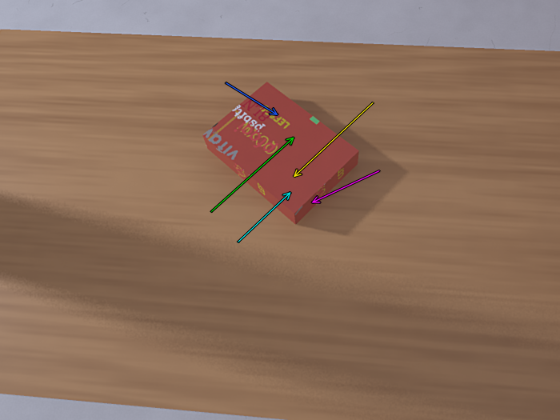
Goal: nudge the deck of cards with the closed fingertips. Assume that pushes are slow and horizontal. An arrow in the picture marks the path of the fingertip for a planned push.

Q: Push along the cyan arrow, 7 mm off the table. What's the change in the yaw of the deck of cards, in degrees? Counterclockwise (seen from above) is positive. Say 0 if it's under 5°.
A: 14
